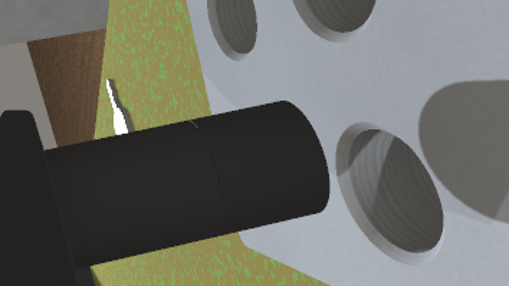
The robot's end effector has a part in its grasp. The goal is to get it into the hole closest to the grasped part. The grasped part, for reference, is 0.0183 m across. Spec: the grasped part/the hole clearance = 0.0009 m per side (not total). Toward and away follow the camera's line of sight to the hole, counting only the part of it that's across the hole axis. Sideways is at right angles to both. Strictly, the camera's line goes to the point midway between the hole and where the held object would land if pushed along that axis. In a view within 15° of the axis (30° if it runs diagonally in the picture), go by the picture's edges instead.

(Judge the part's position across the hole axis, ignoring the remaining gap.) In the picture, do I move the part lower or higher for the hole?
Move it lower in the picture.
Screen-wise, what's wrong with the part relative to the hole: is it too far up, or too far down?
It's too far up on the screen.
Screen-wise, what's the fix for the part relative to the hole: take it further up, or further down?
Take it further down on the screen.
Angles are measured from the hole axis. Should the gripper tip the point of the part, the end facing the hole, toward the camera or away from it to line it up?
Away from it
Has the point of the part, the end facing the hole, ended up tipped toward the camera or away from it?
Toward the camera
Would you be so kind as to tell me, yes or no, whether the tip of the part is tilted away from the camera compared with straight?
No
